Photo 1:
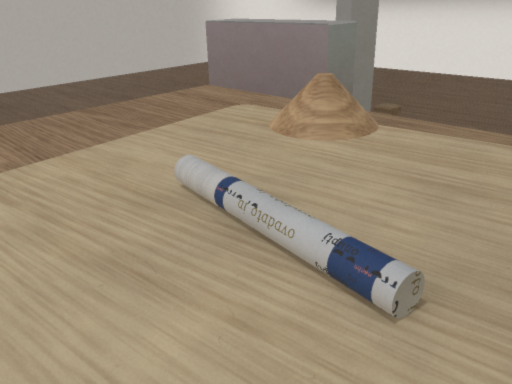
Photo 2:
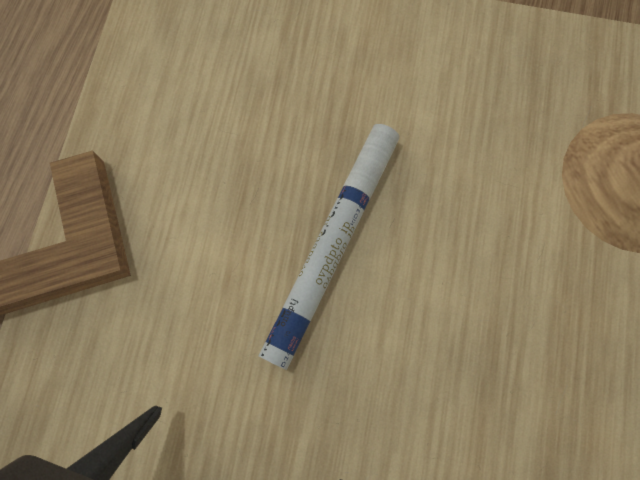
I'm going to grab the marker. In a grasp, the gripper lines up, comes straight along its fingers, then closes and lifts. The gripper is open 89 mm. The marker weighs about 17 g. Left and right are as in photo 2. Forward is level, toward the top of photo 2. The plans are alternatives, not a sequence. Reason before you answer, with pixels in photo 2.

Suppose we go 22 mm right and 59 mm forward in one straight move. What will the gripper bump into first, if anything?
Path of the gripper's tip: [248, 446] to [296, 319]
Height above the table: 19 mm to 19 mm
Nothing is in the way.
Answer: Nothing

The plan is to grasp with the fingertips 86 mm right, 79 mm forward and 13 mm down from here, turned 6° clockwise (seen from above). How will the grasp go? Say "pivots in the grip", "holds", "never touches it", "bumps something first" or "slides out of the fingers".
Open fingertips: [344, 247] and [500, 322]
Their height above the table: 6 mm
Way in: a finger hits the marker at [332, 255].
Answer: bumps something first
